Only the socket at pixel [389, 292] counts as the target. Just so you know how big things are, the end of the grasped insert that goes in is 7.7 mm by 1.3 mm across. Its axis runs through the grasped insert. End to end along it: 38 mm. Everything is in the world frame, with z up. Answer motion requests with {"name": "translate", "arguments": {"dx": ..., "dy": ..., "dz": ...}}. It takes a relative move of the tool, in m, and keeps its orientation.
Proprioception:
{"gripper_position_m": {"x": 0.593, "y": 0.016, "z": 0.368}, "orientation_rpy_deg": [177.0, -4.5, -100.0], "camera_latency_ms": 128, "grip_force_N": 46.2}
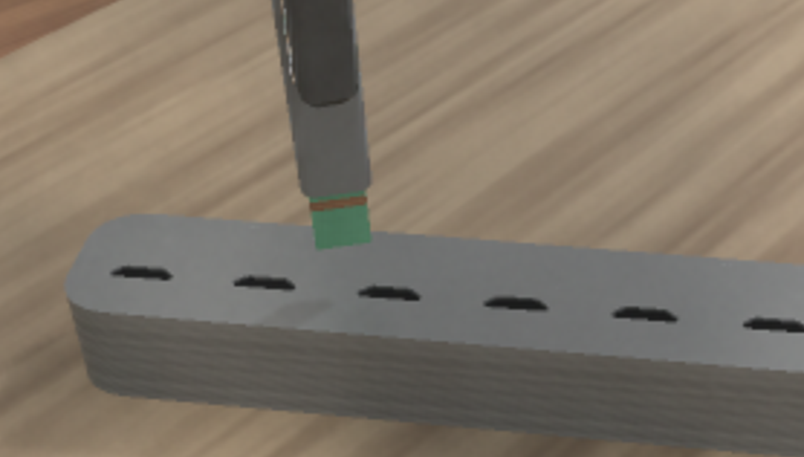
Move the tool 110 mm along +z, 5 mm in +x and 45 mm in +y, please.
{"name": "translate", "arguments": {"dx": 0.005, "dy": 0.045, "dz": 0.110}}
